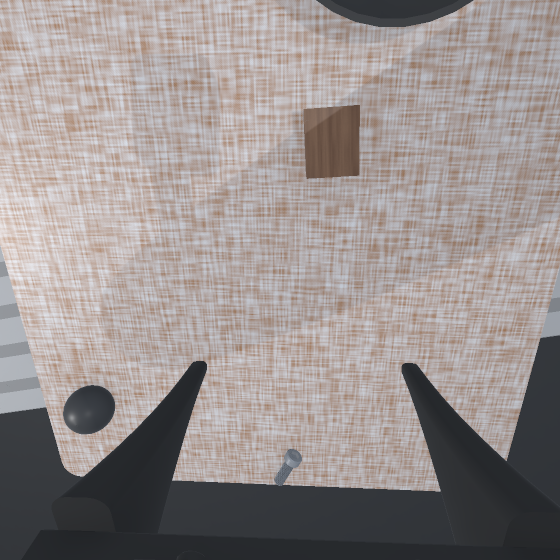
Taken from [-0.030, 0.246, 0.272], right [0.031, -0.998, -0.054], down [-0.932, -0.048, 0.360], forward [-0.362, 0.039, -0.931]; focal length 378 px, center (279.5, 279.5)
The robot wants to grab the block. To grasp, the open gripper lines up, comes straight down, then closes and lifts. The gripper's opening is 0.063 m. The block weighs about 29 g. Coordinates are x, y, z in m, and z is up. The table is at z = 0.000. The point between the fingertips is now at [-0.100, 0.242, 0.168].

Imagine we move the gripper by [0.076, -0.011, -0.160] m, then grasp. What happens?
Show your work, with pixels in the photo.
Open fingertips: [276, 126] and [374, 123]
Their height above the table: 0.008 m
Way in: clear.
The fingers overlap it by 0.033 m from their tips.
Width at the pads: 0.030 m
Once gripped, the pads press on it head-on.
Weight: about 29 g
Center of mass: [329, 142], 0.010 m horizontally from the middle of where it's gripped
The pads can hold that.
Answer: It's held firmly, and lifts cleanly.
